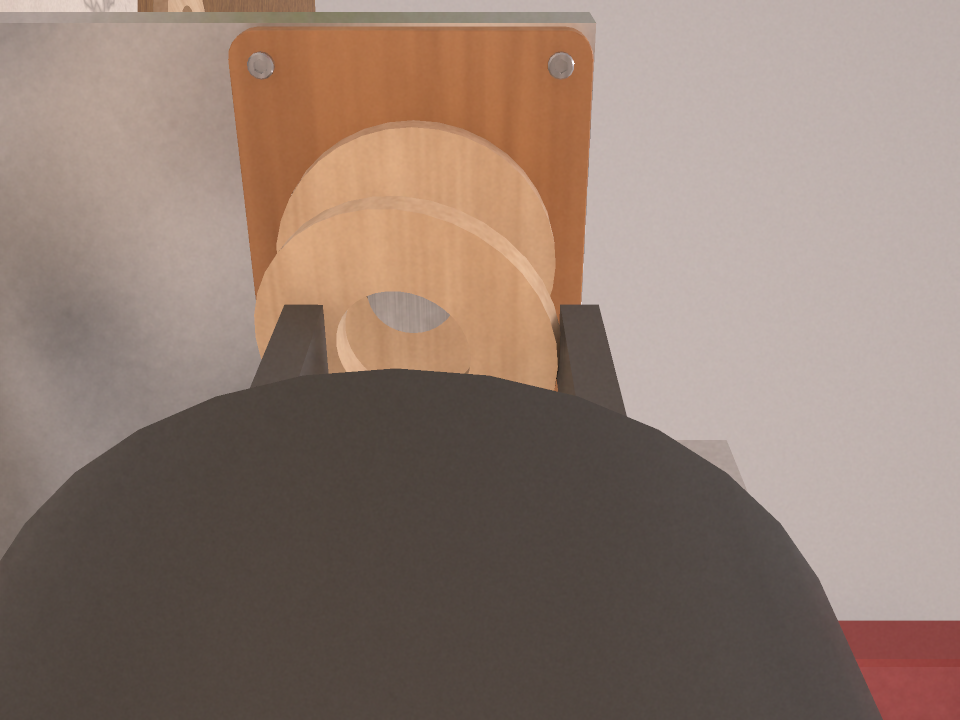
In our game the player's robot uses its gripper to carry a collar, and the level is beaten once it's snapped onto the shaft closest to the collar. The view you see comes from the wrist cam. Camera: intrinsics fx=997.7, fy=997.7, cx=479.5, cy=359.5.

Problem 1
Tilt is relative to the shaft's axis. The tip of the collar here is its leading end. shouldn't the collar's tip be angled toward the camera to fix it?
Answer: no
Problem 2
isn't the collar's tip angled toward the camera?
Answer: yes
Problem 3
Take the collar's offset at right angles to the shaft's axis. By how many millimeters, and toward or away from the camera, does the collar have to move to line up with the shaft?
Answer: 4.4 mm toward the camera.
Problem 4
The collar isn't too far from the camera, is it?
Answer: Yes, it is.
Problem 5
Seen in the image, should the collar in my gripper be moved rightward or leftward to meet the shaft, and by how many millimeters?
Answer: Leftward, 0.7 mm
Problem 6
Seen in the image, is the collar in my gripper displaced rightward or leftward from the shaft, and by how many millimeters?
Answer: Rightward, 0.7 mm
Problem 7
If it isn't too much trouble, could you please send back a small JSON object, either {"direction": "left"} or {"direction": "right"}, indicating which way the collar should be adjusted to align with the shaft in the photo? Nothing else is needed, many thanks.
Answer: {"direction": "left"}
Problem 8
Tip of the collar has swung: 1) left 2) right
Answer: 2
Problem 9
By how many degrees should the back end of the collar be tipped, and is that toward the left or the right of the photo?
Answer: 10°, toward the right.
